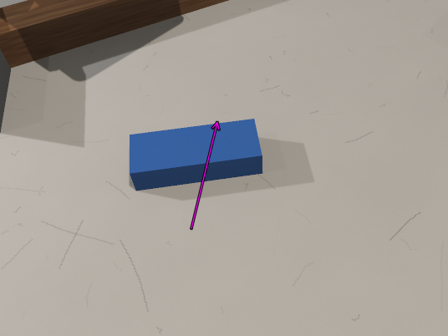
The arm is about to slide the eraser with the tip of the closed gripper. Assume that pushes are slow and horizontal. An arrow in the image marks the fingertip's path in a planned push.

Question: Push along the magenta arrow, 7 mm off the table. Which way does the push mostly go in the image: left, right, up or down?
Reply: up

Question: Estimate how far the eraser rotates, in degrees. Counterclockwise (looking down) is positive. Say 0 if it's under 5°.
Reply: 39
